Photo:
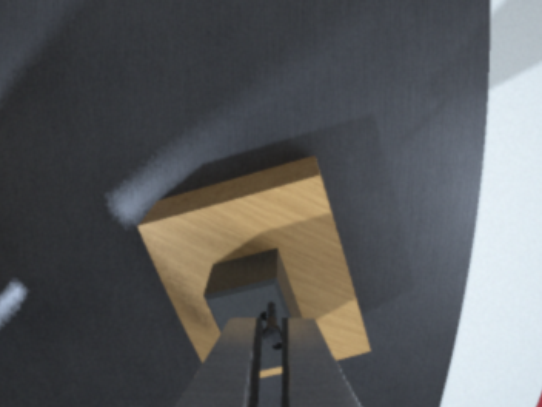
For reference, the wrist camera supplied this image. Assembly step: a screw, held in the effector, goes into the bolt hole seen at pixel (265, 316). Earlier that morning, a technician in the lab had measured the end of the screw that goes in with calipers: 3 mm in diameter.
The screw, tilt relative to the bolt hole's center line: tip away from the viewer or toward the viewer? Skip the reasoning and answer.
Away
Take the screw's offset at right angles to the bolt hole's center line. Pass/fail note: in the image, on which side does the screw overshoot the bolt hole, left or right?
Right
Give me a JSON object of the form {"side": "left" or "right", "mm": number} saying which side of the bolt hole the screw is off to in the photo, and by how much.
{"side": "right", "mm": 1.7}
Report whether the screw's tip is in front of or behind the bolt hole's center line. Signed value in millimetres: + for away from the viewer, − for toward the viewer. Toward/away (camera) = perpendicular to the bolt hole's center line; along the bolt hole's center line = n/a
-10.8
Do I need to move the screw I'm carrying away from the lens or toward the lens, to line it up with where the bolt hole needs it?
I need to move it away from the lens.
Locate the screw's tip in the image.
(271, 305)
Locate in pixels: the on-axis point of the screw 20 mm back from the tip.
(272, 331)
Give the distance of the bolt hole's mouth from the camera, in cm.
15.4 cm
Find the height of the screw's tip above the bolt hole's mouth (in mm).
9.4 mm
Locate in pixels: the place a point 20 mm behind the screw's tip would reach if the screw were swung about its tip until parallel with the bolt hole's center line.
(269, 346)
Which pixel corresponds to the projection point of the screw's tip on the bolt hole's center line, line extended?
(264, 333)
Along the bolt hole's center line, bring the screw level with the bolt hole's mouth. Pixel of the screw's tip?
(271, 289)
